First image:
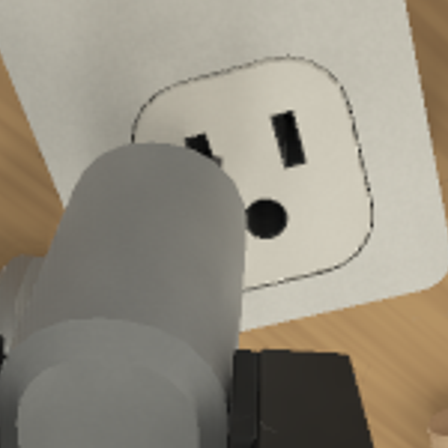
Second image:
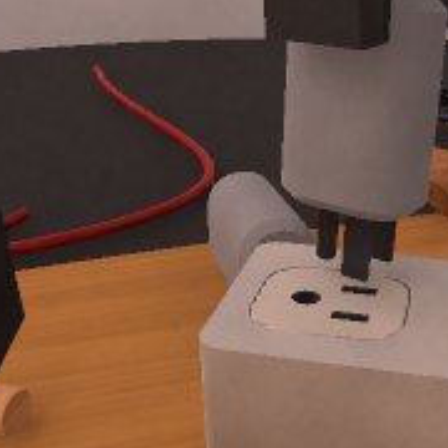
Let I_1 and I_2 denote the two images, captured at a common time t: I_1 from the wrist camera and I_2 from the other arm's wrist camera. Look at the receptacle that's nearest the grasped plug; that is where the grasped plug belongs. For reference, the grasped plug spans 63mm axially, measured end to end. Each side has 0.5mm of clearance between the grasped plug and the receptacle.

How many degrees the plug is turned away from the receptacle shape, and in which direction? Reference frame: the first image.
19° clockwise
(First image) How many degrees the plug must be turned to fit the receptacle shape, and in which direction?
19° counterclockwise
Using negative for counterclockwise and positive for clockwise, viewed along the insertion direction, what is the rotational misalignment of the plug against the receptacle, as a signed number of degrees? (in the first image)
+19°
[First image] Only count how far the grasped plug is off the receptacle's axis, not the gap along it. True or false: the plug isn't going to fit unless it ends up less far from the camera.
True
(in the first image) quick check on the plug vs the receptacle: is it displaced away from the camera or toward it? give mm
away from the camera, 3.3 mm
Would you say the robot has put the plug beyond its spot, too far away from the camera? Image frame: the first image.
Yes
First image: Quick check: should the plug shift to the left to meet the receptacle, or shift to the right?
It should shift to the right.
